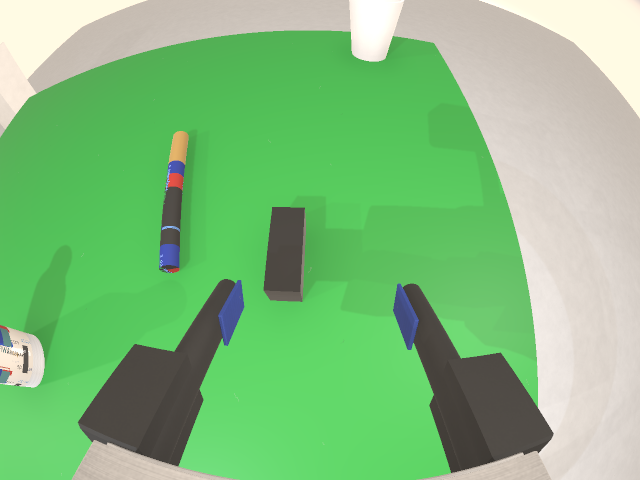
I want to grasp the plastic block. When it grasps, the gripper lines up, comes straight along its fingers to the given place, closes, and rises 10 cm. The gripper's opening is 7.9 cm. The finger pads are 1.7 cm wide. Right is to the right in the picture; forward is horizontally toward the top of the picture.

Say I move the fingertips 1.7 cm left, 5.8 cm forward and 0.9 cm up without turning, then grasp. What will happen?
The fingers miss it, and close on air.

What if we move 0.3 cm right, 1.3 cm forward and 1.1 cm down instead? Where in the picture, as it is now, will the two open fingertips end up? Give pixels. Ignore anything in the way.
(255, 276) and (393, 279)

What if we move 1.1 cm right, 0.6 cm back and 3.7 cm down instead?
(273, 317) and (397, 318)
